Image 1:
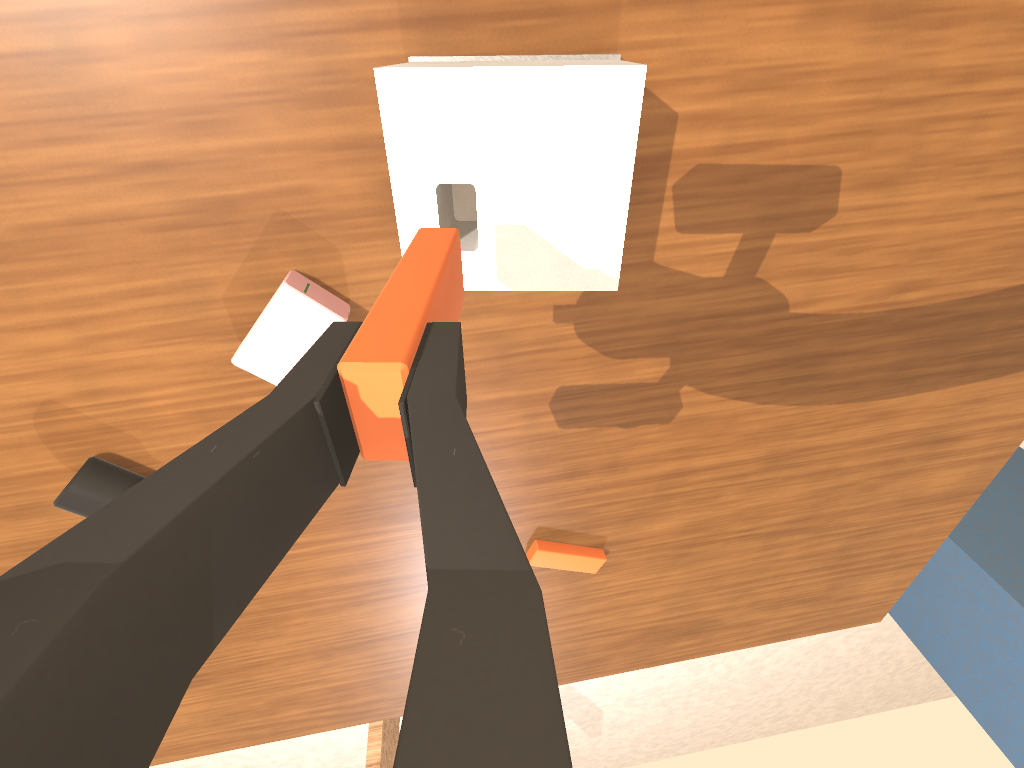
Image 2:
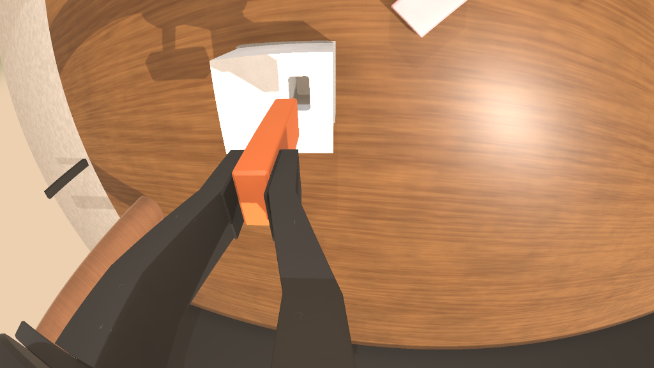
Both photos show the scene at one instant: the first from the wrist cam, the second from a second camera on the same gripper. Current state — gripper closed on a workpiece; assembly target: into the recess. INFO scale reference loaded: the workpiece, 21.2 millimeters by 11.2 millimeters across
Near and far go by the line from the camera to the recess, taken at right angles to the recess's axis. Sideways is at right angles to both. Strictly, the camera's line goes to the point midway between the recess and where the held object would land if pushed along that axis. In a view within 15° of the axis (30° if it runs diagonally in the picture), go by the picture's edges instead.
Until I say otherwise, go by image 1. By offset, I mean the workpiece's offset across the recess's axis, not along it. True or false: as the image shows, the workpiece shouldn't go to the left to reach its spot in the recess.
False
